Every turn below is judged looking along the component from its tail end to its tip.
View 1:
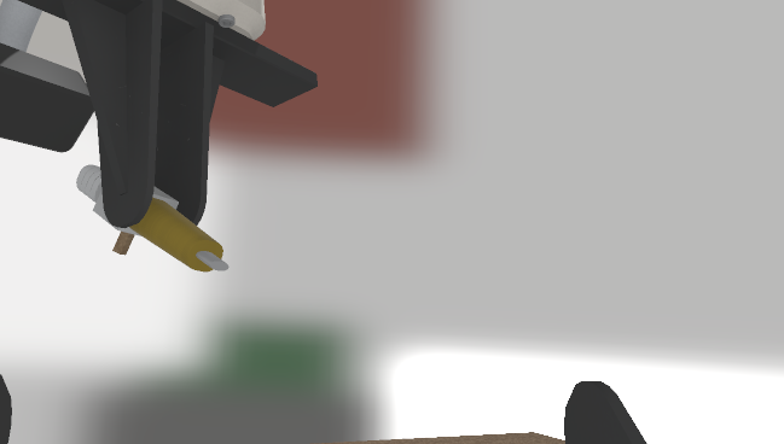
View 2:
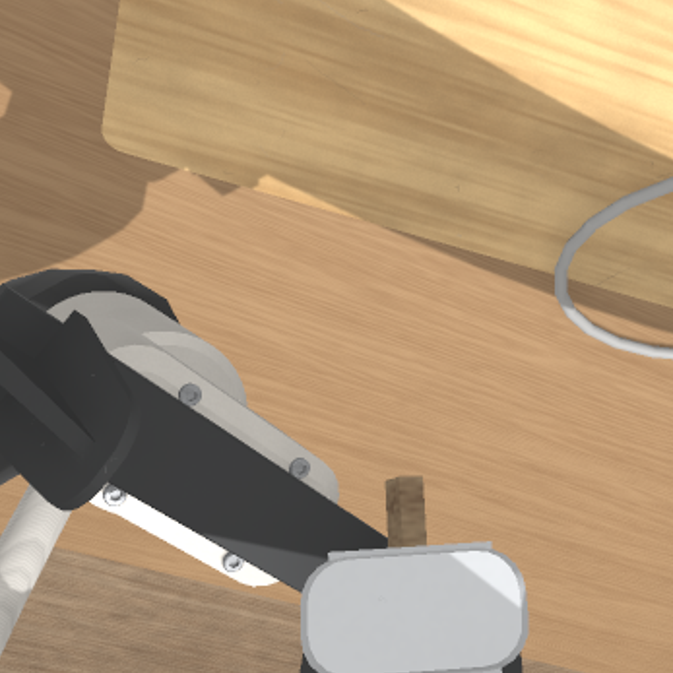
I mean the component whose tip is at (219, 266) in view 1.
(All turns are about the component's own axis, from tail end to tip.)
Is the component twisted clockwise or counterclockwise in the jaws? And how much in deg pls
5° counterclockwise
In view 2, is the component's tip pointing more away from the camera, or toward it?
Away
